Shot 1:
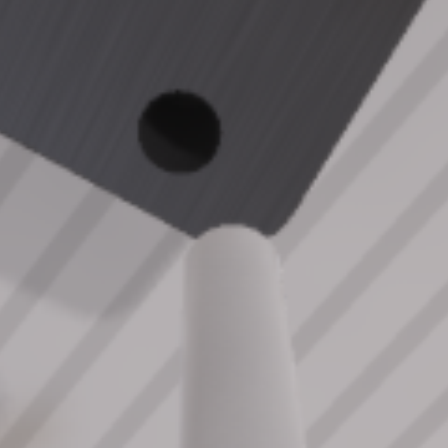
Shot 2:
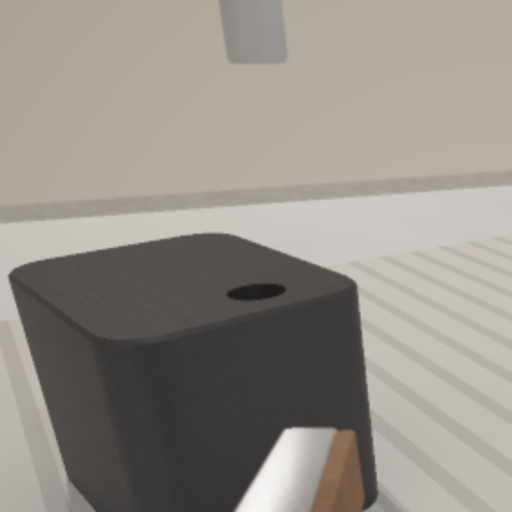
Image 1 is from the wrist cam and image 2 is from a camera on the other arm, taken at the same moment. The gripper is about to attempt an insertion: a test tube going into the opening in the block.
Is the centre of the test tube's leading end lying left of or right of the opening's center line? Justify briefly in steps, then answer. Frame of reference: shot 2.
Leading end at x=258, y=63, opening at x=256, y=291
Gap along the axis ≈ 41.6 mm
Pushed straight in, it lands at x=289, y=282
Its miss has a component of 33.5 px right
Scale that way ≈ 5.08 px/mm
Offset = 33.5 / 5.08 = 6.6 mm
Final answer: Right

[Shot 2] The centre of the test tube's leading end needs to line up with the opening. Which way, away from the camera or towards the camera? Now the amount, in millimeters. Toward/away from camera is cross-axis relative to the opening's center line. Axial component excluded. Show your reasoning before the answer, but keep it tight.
Shot 2: leading end at x=258, y=63, opening at x=256, y=291
Shot 1: leading end at x=231, y=268, opening at x=179, y=133
Let g be the gap along the axis, d the offset away from shot 2's camera, and s the offset to the right in shot 2
s ≈ 6.6 mm
In shot 2 it looks 41.2 mm out along the axis: 0.96 g + 0.28 d - 0.01 s = 41.2
In shot 1 it looks 13.8 mm out along the axis: 0.29 g - 0.65 d + 0.7 s = 13.8
Solving: g = 41.7 mm, d = 4.5 mm
Final answer: 4.5 mm towards

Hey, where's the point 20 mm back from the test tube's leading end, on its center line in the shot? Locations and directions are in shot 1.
x=236, y=346

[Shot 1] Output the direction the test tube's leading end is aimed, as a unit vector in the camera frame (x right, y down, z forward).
[-0.03, -0.55, 0.83]

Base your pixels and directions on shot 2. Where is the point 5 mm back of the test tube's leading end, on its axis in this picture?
x=254, y=33

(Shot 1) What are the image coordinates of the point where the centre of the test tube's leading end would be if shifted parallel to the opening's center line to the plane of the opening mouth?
x=232, y=153

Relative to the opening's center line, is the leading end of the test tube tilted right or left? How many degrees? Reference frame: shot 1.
1° left

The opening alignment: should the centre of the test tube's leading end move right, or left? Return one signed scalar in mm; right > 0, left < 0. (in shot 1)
-7.6

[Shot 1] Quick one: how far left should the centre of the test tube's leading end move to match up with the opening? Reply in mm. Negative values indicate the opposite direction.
7.6

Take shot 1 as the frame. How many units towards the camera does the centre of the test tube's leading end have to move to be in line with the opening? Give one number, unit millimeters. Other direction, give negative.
2.4

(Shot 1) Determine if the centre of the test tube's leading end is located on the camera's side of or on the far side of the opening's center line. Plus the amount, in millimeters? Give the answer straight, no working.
2.4 mm to the far side
